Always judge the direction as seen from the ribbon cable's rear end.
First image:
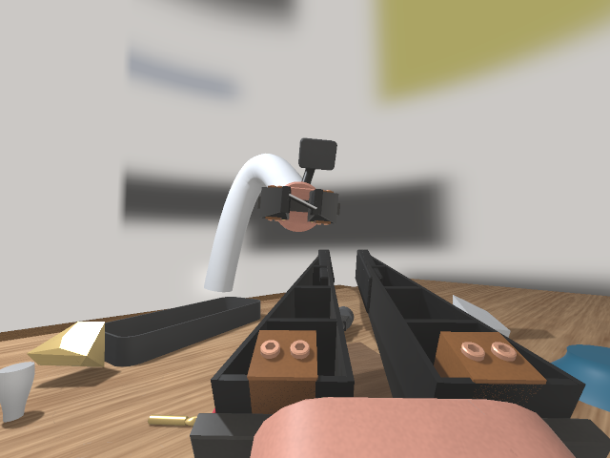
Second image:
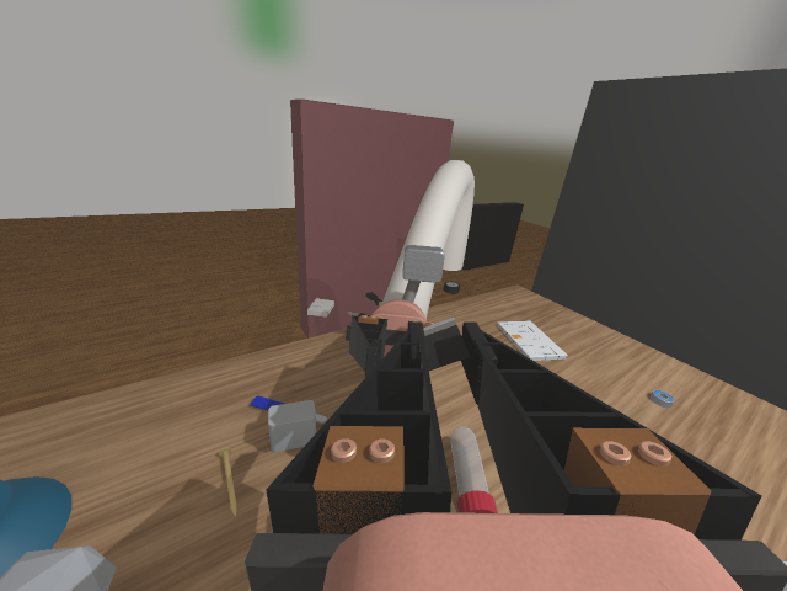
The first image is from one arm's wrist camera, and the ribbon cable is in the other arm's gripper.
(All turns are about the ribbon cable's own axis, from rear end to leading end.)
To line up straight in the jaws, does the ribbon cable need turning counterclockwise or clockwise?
Clockwise

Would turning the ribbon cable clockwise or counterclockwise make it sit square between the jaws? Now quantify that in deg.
22.3 degrees clockwise
